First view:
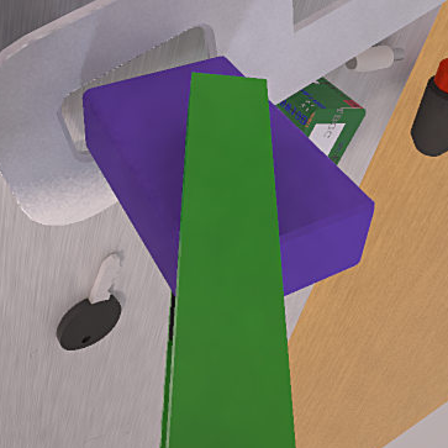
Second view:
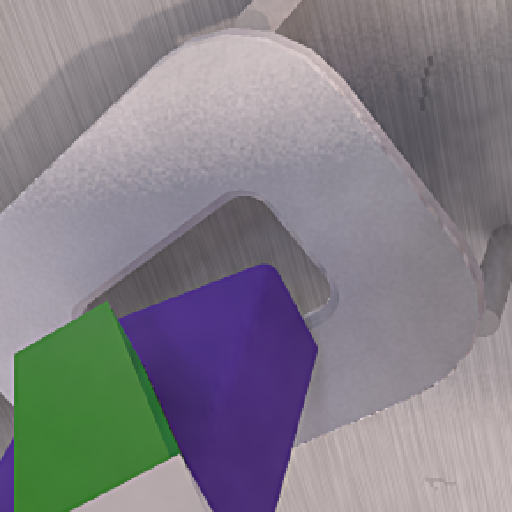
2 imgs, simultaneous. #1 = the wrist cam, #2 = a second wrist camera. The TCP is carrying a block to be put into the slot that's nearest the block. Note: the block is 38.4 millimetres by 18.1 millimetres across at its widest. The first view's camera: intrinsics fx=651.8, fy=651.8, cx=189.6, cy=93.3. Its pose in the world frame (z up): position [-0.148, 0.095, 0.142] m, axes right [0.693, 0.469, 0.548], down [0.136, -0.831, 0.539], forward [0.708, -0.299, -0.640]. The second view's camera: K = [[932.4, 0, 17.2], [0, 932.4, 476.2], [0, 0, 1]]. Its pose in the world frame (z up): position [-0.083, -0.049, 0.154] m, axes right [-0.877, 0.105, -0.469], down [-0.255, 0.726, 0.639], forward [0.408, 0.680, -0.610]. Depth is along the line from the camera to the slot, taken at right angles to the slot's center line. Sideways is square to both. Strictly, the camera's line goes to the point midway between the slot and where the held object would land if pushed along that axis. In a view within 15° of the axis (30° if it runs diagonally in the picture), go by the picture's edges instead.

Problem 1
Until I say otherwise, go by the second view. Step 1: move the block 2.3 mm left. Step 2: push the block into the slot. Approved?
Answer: Not yet. Tilt the block's rear end 6° left and 3° away from the camera, pivoting on its tip. Roll it 14° counterclockwise, as seen from its rear end. Then make that move, and guide it straight in.
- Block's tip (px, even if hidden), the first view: (156, 99)
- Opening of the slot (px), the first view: (144, 94)
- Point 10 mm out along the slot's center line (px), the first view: (165, 115)
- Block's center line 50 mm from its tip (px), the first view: (265, 237)
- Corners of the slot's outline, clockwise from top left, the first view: (58, 103), (207, 23), (217, 85), (83, 163)
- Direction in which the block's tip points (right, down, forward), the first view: [-0.46, -0.53, 0.72]
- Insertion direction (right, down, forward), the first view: [-0.55, -0.54, 0.64]
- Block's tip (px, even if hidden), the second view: (188, 343)
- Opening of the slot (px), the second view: (192, 311)
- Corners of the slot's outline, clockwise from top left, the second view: (70, 318), (247, 189), (339, 302), (150, 407)
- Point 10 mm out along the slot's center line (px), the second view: (170, 344)
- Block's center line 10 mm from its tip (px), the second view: (172, 379)
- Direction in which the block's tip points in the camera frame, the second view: [0.36, -0.66, 0.66]
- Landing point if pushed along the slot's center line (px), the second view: (201, 323)
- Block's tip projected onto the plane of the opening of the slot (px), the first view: (143, 86)
